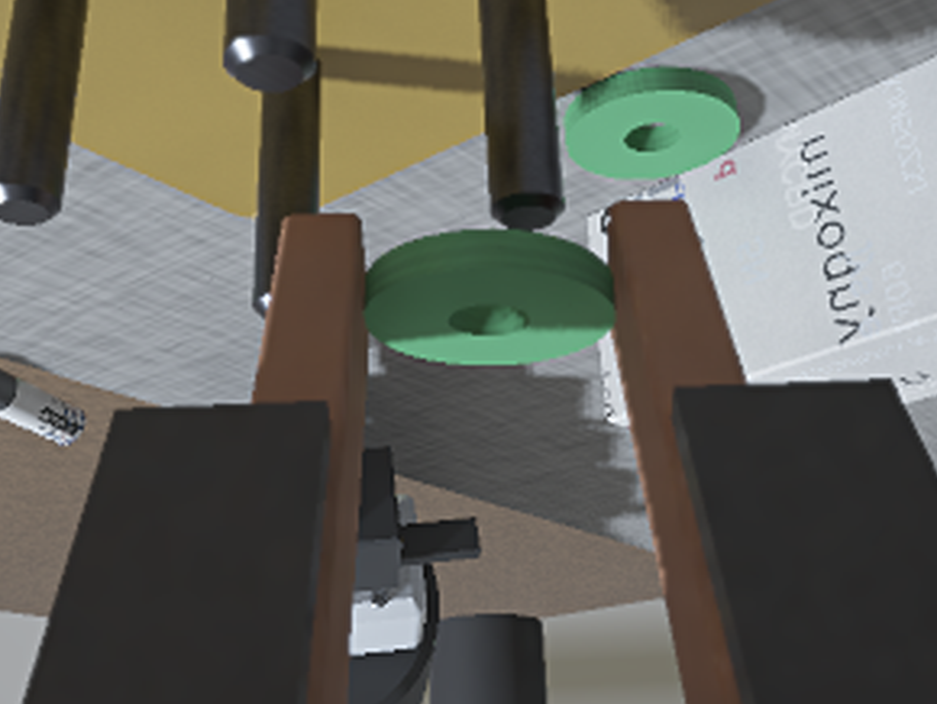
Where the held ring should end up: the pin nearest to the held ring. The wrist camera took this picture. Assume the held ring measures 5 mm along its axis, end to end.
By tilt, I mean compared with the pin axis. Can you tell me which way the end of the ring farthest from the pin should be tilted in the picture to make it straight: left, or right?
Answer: Right
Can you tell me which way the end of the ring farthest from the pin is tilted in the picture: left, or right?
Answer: Left
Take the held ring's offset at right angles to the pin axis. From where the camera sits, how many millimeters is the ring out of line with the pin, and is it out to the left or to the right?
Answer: 5.2 mm, to the left
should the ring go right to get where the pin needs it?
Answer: yes
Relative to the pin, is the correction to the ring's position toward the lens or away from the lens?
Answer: Toward the lens
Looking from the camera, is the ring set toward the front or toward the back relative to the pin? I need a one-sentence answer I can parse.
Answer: It is set toward the back.
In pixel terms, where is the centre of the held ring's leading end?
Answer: [488, 282]
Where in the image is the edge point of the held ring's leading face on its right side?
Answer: [613, 280]
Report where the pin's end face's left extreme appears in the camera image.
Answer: [500, 220]
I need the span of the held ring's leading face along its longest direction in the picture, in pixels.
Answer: 247
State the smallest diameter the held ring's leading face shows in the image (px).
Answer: 102
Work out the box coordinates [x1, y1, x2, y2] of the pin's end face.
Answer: [500, 206, 555, 231]
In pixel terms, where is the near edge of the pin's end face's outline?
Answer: [527, 206]
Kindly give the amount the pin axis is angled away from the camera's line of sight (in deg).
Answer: 63
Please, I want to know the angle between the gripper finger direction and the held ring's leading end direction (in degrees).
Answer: 30
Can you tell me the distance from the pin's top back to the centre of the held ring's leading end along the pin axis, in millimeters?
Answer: 7.3
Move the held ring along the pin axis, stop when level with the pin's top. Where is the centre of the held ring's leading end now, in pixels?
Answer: [485, 227]
